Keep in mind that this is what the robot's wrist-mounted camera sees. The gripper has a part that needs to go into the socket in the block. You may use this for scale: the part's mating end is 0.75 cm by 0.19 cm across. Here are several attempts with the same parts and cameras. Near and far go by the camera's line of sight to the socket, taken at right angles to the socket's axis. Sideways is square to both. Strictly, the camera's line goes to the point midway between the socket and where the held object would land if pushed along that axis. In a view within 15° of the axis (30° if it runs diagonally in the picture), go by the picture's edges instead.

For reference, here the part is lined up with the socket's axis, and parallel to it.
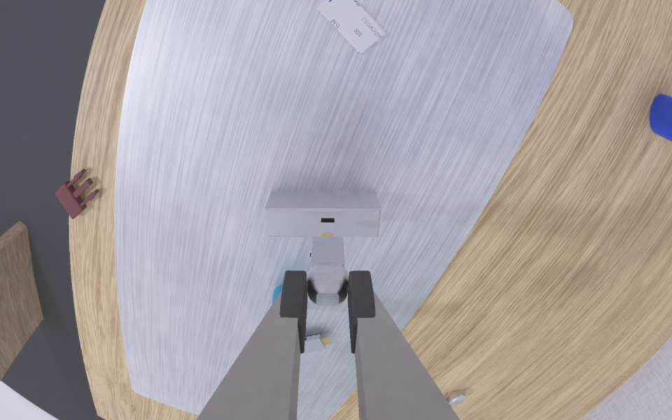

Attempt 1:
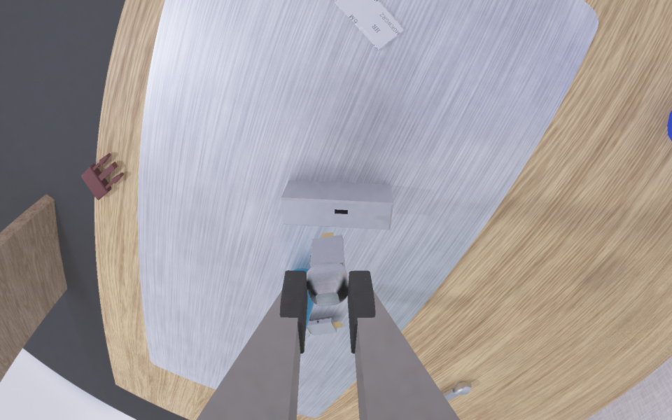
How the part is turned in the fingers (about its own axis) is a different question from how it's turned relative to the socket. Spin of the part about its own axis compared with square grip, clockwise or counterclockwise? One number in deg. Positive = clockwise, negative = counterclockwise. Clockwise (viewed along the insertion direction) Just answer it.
-10.2
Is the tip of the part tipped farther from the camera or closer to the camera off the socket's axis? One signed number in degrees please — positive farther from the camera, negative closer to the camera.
4.4
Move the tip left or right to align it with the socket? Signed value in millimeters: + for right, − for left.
6.6
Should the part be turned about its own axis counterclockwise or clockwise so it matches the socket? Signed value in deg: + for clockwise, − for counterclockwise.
10.2
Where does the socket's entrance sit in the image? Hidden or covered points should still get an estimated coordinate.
[341, 211]
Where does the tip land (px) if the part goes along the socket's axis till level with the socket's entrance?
[331, 211]

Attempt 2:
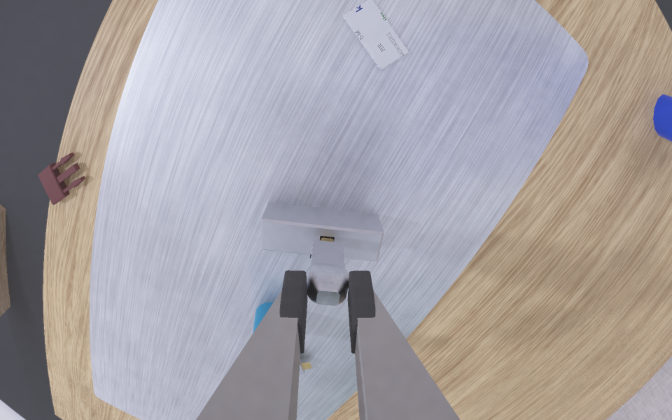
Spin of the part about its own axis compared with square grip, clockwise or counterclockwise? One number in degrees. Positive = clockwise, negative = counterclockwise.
7.0
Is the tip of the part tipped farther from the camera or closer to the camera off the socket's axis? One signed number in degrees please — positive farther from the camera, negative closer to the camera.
0.0
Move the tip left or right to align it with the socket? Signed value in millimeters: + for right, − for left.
0.0
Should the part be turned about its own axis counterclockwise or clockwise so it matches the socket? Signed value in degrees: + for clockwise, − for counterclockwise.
0.0
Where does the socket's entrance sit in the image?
[327, 238]
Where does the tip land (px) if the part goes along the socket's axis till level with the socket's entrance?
[327, 239]

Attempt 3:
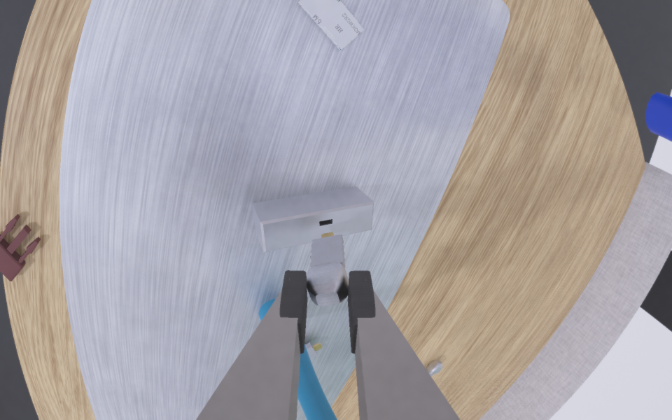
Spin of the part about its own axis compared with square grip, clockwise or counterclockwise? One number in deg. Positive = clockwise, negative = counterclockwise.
-12.8
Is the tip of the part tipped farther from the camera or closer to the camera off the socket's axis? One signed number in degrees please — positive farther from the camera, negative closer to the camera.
11.7
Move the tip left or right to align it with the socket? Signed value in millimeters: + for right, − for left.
3.5
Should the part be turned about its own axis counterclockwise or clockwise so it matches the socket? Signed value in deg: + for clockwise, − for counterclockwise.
12.8
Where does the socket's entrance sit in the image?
[326, 222]
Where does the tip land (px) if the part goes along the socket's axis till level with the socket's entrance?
[322, 226]

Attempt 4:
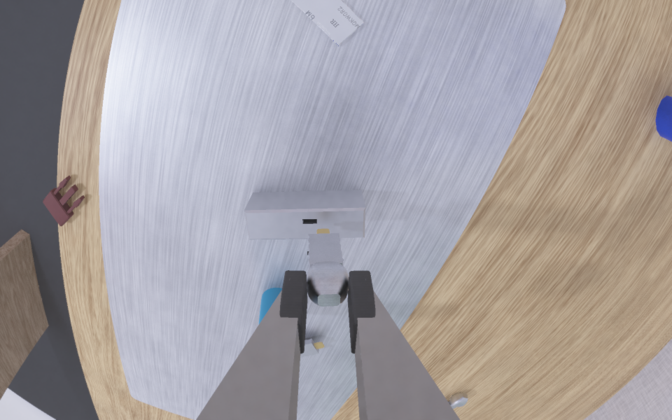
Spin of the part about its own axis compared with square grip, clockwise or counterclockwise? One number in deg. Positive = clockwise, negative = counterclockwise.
0.1
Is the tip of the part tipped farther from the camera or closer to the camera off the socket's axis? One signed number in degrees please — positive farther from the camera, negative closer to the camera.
-3.4
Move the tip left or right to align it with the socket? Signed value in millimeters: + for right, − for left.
-8.3
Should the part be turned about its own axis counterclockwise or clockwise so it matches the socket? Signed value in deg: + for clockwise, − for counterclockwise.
-1.7
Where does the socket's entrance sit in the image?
[309, 221]
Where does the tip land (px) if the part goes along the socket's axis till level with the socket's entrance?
[323, 223]

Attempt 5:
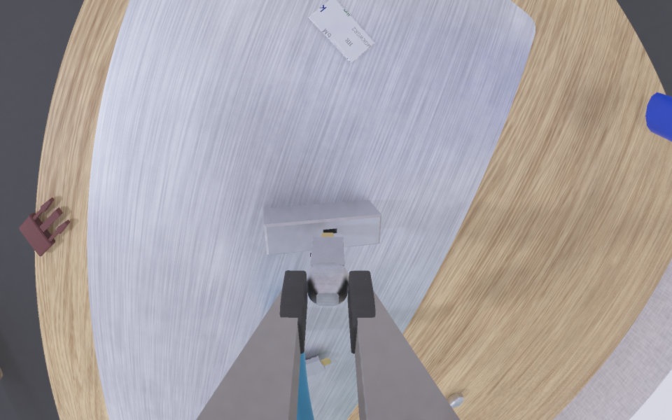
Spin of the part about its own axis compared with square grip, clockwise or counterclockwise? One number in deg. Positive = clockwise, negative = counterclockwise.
0.0
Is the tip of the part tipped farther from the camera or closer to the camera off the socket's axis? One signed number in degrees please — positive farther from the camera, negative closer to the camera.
-1.0
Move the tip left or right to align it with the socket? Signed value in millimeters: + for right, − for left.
1.9
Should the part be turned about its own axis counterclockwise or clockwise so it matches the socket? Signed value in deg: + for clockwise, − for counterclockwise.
-0.3
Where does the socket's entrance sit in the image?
[330, 231]
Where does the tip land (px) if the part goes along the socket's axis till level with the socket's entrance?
[325, 228]

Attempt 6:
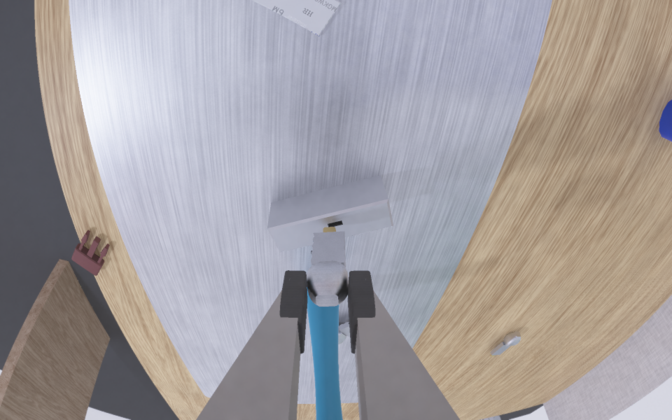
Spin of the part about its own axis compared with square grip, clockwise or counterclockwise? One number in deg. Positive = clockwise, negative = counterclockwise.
-5.0
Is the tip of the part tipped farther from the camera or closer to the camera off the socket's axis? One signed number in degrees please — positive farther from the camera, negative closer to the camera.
5.3
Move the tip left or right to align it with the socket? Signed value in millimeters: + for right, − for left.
3.6
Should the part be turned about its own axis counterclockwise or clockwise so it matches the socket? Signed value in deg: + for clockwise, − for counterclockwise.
-10.5
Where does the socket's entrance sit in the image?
[335, 224]
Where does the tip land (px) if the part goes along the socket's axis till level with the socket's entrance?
[329, 225]

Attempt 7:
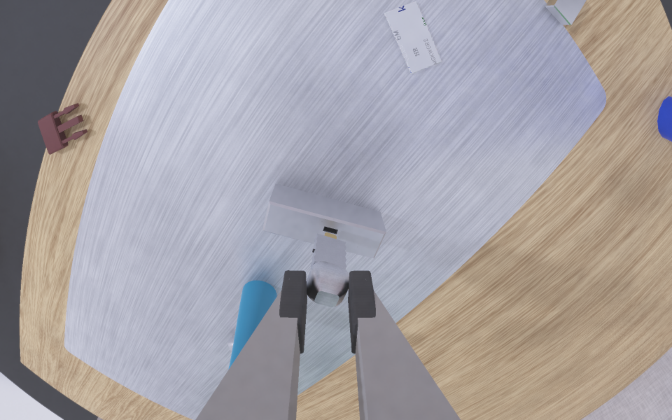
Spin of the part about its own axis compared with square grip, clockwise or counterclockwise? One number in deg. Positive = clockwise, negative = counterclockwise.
18.2
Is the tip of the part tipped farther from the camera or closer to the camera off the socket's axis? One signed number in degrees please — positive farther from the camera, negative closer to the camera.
0.6
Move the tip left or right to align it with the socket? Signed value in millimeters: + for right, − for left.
0.0
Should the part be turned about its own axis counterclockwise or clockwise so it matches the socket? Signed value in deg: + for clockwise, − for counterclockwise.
-1.9
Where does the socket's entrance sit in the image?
[330, 230]
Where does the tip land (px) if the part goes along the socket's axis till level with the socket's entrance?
[330, 230]
